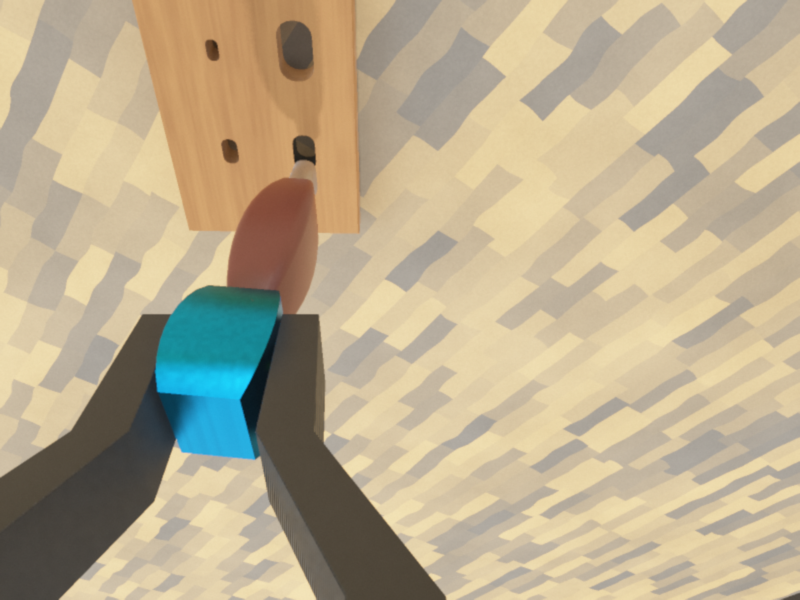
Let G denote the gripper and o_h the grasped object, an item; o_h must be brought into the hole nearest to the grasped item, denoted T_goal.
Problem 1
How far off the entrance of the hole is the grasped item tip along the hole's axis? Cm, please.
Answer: 1.1 cm
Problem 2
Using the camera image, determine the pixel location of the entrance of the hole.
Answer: [304, 152]
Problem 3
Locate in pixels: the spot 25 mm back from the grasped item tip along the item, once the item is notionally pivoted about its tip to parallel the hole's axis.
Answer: [294, 238]
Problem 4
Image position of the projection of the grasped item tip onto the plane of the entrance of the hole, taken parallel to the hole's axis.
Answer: [310, 153]
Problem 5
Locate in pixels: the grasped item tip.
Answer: [306, 177]
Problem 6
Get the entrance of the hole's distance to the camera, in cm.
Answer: 18.2 cm
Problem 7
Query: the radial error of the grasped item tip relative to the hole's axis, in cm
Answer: 0.2
